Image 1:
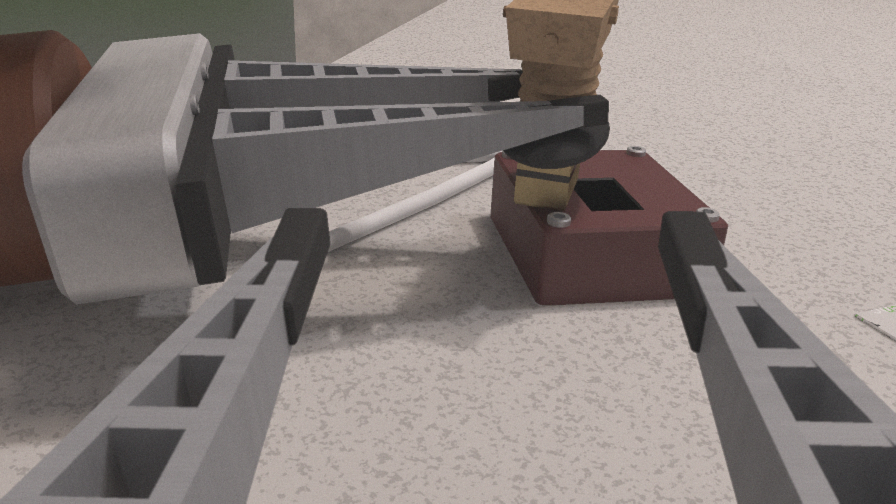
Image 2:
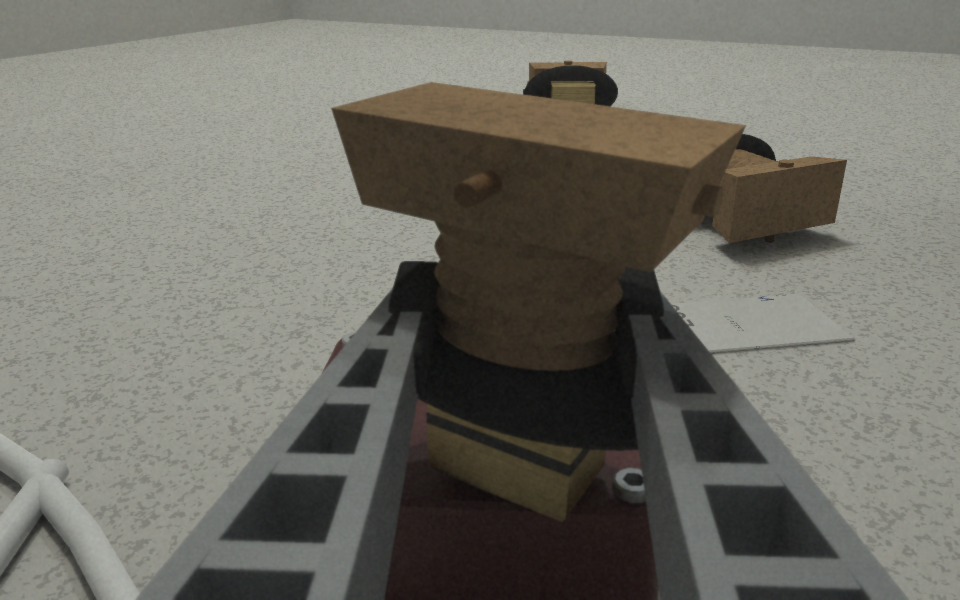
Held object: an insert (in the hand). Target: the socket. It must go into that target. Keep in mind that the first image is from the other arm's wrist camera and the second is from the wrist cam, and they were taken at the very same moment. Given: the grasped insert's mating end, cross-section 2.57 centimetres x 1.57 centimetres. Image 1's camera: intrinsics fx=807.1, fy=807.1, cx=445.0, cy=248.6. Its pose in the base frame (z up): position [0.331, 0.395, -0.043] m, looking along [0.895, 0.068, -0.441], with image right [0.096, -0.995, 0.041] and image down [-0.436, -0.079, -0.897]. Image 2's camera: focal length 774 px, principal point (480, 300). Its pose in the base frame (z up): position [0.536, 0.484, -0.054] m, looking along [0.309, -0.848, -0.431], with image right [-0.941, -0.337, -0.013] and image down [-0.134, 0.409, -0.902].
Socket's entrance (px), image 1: (603, 193)
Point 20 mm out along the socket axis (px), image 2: (513, 322)
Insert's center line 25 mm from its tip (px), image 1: (555, 115)
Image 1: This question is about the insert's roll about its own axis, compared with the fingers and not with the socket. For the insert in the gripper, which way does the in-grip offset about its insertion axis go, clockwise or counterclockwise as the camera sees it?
clockwise
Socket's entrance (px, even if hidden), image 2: (513, 414)
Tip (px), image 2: (515, 469)
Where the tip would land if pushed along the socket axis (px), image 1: (546, 196)
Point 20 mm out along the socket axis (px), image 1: (611, 133)
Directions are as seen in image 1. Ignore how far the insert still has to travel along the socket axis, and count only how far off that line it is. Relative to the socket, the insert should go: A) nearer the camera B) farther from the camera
B
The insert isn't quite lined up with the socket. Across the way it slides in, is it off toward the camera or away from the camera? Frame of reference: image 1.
toward
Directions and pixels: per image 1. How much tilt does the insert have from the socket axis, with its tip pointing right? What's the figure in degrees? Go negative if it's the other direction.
-1
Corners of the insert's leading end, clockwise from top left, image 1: (531, 174), (576, 181), (564, 211), (515, 203)
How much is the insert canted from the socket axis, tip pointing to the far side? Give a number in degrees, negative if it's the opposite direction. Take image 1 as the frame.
2
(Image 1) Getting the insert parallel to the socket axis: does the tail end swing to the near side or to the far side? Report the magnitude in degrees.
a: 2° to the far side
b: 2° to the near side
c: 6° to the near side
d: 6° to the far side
a
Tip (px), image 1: (546, 191)
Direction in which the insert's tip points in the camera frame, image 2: [-0.02, 0.90, 0.44]
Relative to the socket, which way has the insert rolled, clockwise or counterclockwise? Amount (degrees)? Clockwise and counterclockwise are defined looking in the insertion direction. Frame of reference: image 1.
26° clockwise
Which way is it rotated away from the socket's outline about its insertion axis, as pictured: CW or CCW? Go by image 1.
CW
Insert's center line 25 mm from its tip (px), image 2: (522, 341)
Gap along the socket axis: 1.6 mm
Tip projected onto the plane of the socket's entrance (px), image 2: (515, 477)
